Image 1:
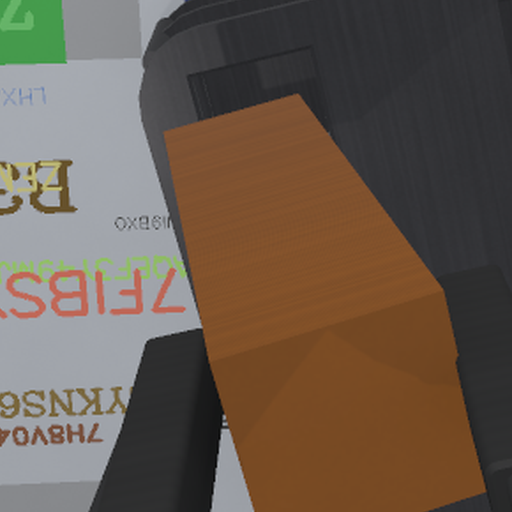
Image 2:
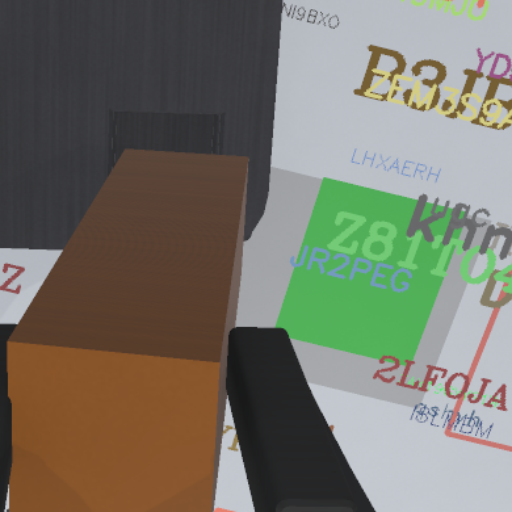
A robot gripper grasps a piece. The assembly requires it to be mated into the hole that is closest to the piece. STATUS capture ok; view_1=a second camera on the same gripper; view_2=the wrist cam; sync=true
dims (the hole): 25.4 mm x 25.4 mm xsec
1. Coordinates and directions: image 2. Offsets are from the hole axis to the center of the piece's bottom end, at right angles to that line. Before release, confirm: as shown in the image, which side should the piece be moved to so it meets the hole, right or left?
Left
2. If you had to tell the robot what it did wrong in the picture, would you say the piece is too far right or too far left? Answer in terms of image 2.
I'd say it's too far right.
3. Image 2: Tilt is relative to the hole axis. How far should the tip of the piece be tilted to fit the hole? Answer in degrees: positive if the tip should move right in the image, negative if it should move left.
-7°
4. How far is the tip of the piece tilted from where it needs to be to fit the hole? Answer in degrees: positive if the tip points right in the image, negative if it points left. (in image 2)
+7°
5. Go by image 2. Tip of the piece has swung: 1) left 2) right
2
